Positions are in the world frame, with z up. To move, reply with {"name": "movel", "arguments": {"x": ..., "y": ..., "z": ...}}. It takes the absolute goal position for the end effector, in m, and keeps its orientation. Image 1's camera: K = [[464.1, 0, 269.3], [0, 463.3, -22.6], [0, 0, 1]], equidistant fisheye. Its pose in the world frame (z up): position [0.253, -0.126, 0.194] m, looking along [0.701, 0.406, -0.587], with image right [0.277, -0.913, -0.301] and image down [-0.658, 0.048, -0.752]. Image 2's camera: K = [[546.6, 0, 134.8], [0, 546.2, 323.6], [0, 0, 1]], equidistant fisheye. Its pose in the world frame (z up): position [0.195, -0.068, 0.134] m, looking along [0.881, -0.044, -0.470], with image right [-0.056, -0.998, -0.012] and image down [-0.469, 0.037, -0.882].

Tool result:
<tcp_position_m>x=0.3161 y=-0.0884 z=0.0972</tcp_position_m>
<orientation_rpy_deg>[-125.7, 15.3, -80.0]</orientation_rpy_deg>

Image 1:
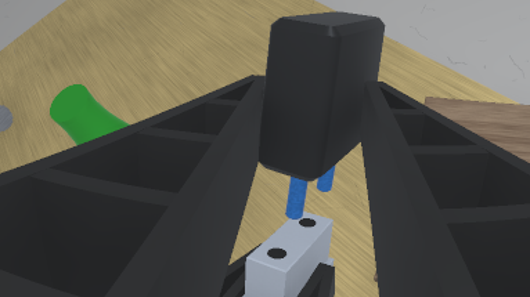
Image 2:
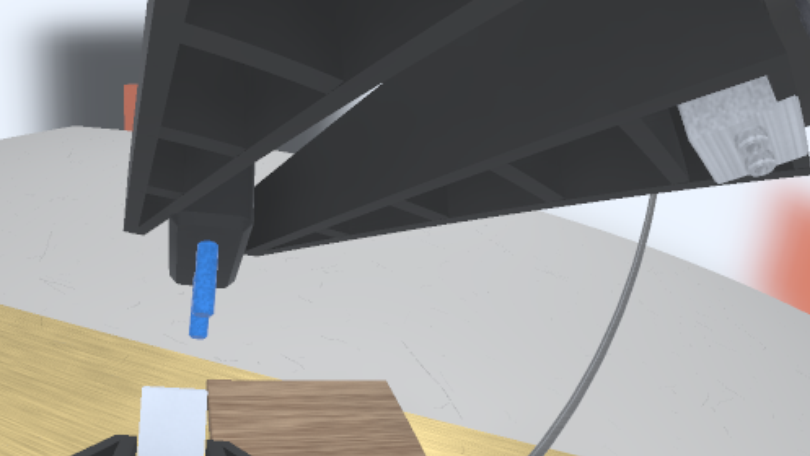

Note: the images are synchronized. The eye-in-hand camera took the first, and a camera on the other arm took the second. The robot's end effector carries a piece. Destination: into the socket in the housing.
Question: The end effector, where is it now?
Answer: x=0.3161 y=-0.0884 z=0.0972
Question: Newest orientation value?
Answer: [-125.7, 15.3, -80.0]
